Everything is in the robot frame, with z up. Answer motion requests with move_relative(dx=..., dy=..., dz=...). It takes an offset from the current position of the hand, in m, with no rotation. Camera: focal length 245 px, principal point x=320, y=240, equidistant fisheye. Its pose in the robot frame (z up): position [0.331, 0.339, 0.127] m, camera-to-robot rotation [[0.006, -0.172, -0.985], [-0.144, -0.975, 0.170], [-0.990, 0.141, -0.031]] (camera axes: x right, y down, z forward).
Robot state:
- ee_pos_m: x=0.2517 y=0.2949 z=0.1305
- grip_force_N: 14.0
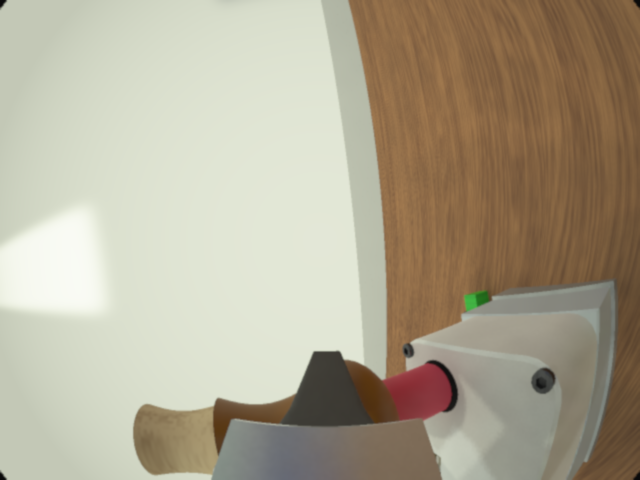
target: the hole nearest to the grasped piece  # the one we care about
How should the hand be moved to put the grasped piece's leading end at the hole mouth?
move_relative(dx=0.0002, dy=-0.0002, dz=-0.0015)

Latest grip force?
14.0 N
